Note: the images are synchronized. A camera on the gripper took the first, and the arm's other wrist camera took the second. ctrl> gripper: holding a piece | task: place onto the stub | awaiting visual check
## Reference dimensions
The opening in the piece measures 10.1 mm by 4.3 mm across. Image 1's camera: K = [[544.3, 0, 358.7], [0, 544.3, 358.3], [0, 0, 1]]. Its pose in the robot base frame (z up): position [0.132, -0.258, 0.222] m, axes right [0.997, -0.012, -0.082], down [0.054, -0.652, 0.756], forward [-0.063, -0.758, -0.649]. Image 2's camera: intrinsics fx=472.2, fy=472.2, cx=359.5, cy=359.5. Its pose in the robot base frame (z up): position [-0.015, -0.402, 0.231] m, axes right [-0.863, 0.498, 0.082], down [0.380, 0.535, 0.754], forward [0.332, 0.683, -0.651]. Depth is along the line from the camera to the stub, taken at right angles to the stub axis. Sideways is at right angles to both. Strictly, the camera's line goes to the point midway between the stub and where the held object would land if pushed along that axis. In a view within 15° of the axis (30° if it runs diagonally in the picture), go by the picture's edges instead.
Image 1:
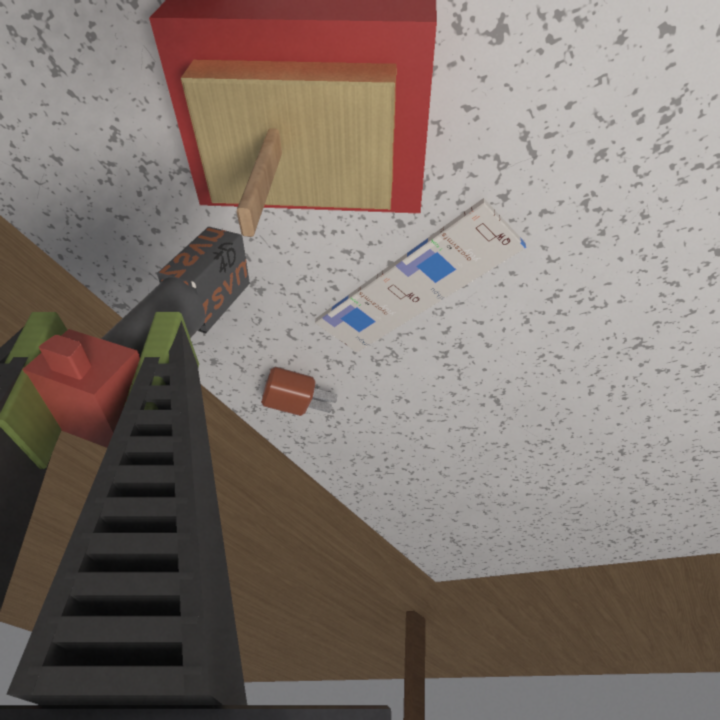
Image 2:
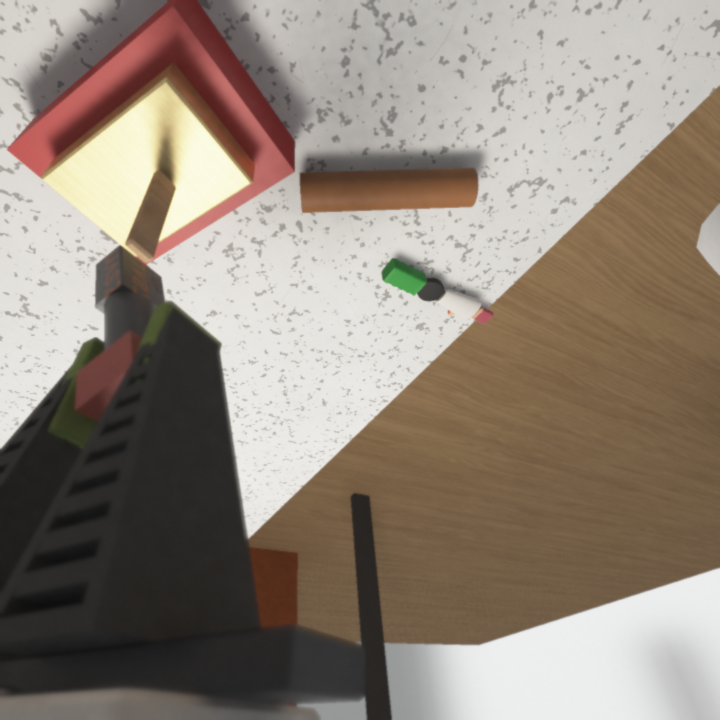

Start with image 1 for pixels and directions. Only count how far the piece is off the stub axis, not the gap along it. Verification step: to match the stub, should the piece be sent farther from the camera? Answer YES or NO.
NO
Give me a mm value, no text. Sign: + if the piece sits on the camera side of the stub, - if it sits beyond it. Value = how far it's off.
-2.0
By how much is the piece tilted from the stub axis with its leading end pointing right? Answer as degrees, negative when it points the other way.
17
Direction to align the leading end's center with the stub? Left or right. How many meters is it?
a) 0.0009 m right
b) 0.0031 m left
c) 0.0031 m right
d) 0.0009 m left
a
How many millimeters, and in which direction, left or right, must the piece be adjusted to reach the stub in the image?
0.9 mm, right
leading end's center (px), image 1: [229, 255]
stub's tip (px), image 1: [244, 224]
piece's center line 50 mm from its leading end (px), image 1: [106, 381]
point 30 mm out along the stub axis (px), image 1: [218, 296]
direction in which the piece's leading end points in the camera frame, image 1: [0.36, -0.66, 0.66]
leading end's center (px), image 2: [129, 271]
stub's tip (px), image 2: [138, 253]
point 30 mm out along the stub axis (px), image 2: [115, 315]
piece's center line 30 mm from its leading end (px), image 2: [133, 329]
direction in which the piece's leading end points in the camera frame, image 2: [-0.36, -0.65, 0.67]
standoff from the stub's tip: 0.0123 m
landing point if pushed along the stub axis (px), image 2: [138, 247]
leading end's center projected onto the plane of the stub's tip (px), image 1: [239, 228]
